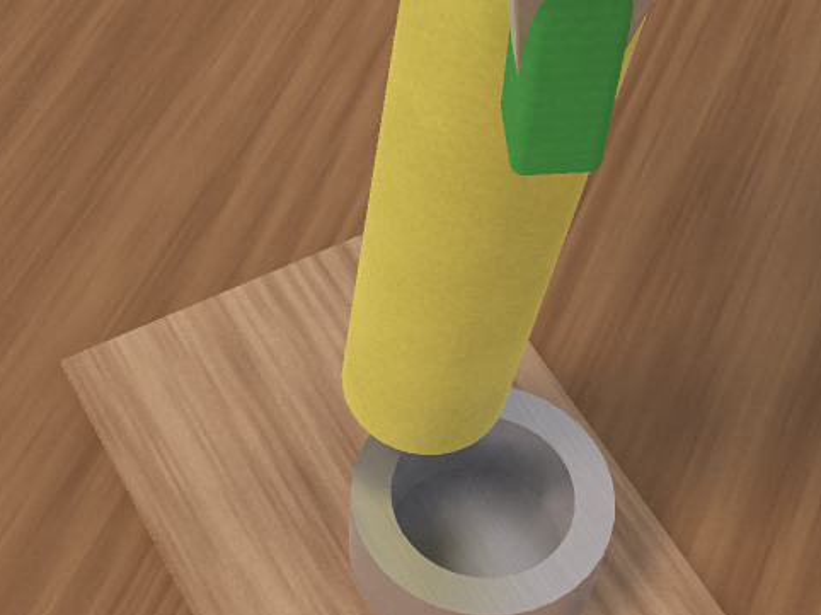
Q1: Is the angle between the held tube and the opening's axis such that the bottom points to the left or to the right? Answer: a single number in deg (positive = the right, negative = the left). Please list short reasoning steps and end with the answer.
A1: Bottom at [424, 380]
50 mm back along its center line: [477, 175]
If it were straight, that would be at [450, 149]
The difference has a component of 30.9 px to the right
At about 8.59 px/mm, that's 30.9 / 8.59 = 3.6 mm
Its rear end leans asin(3.6 / 50) = 4° that way, so its bottom points to the left
Final answer: -4
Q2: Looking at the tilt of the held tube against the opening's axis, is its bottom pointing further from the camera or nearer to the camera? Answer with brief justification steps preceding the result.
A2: If it were straight, the held tube would be seen about 33° from end-on
It's seen about 29° from end-on
Its rear end leans 33 - 29 = 4° nearer to the camera, so its bottom points further from the camera
Final answer: further
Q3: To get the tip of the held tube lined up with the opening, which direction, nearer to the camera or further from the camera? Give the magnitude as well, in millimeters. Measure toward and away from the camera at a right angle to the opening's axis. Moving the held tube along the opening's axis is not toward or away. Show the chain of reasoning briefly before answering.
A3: Bottom at [424, 380], opening at [482, 494]
Gap along the axis ≈ 8.1 mm
Pushed straight in, it lands at [421, 409]
Its miss has a component of 75.0 px further from the camera
Scale that way ≈ 5.88 px/mm
Offset = 75.0 / 5.88 = 12.8 mm
Final answer: nearer, 12.8 mm
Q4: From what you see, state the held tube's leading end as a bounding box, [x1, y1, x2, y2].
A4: [342, 308, 506, 454]
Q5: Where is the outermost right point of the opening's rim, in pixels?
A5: [574, 508]
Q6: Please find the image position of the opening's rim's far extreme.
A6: [493, 417]
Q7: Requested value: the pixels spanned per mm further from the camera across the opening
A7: 6.1
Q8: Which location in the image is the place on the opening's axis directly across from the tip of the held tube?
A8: [488, 466]
